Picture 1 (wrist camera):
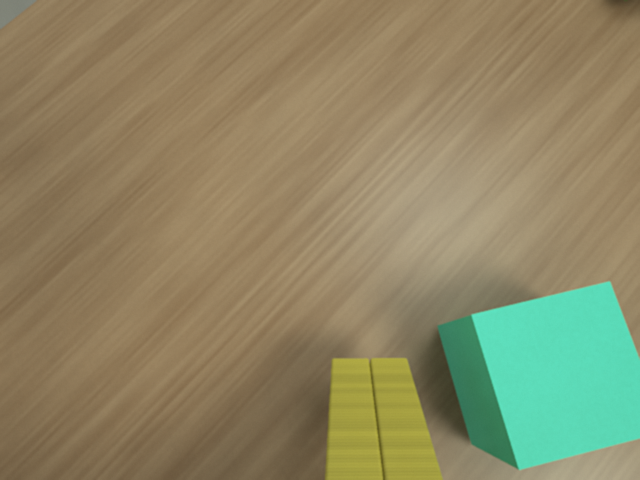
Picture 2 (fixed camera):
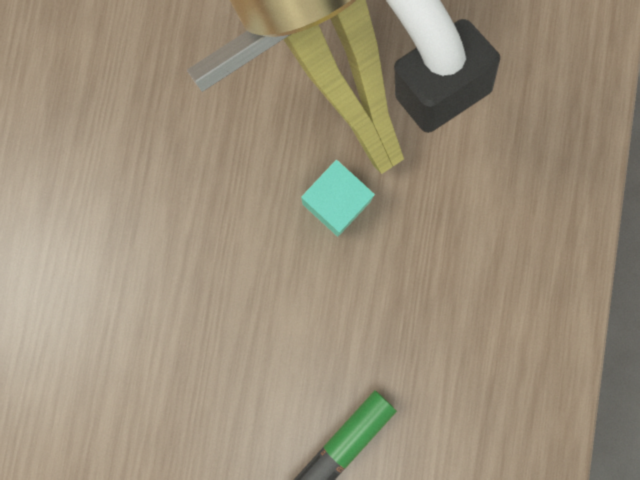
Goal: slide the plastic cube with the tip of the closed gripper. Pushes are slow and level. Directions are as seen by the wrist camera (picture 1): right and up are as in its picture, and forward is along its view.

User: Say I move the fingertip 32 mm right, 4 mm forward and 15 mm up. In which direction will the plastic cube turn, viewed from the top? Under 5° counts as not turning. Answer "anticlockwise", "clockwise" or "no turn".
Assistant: clockwise
